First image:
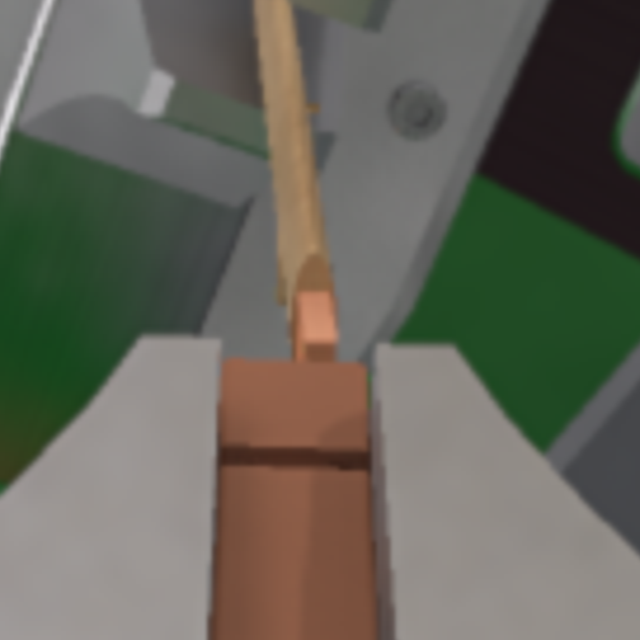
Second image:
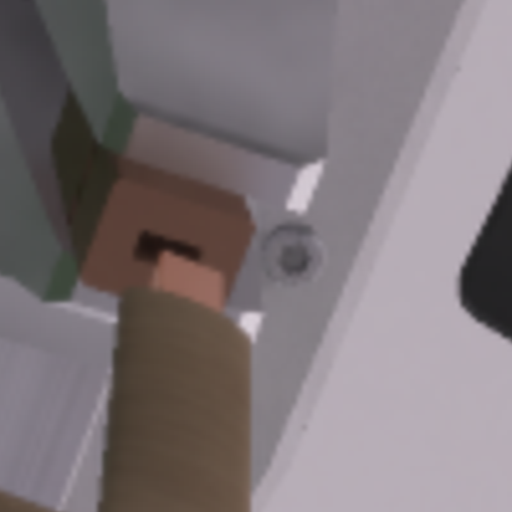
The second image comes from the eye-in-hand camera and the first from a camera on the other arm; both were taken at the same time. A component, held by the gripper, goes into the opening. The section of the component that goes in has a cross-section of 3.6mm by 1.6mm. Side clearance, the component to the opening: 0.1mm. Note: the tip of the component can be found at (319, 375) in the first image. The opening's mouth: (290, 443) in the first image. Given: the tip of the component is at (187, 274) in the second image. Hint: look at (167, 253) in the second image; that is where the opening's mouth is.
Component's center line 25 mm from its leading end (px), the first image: (297, 203)
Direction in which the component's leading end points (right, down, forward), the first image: [0.04, 0.48, -0.88]
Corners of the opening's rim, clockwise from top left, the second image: (141, 229), (204, 249), (193, 277), (131, 257)
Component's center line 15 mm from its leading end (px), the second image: (182, 381)
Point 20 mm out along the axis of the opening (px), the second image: (209, 396)
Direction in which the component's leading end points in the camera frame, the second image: [0.03, -0.57, 0.82]
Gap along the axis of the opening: 0.65 cm
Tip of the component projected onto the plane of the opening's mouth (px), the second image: (175, 230)
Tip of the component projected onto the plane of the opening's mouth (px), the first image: (321, 446)

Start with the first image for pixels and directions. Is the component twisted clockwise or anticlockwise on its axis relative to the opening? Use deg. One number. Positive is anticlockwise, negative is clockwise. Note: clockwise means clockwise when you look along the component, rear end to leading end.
-1

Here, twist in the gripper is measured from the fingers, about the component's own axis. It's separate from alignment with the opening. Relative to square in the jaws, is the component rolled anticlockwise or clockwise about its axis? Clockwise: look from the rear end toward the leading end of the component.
Clockwise

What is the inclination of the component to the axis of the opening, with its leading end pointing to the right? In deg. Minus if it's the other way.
+2

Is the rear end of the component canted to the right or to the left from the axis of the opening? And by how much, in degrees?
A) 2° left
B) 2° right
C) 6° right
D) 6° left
A

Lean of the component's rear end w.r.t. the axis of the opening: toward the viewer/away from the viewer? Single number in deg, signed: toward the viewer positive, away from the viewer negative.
-7
